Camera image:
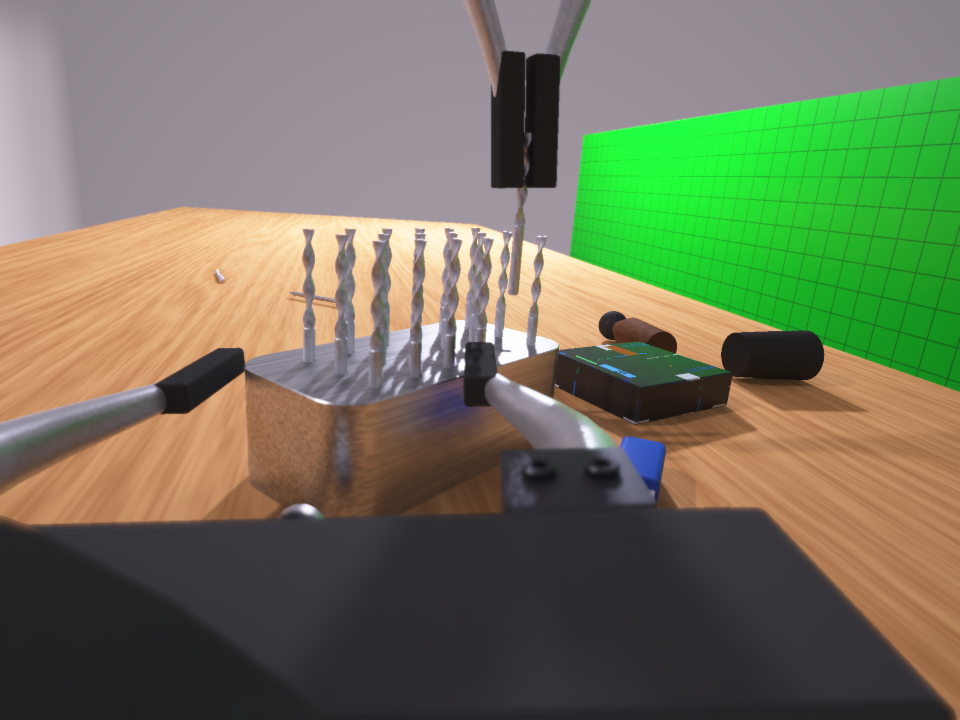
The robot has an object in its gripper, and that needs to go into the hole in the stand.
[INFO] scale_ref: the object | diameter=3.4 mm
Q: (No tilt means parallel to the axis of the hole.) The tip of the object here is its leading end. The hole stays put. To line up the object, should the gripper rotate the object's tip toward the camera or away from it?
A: Rotate the tip 3.7° toward the camera.
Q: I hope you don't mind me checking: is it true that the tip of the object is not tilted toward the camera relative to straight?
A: Yes
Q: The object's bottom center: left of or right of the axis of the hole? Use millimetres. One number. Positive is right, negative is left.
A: 0.6
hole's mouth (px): x=506, y=350
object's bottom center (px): x=513, y=294
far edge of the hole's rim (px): x=506, y=349
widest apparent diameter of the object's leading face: 11 px
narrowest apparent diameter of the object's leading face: 2 px
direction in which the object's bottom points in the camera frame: [-0.07, 0.94, 0.34]
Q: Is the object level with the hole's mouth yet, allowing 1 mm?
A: no
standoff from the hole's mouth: 18.4 mm
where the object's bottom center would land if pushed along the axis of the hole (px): x=508, y=349
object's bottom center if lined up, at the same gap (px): x=511, y=295
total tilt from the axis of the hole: 3.7°
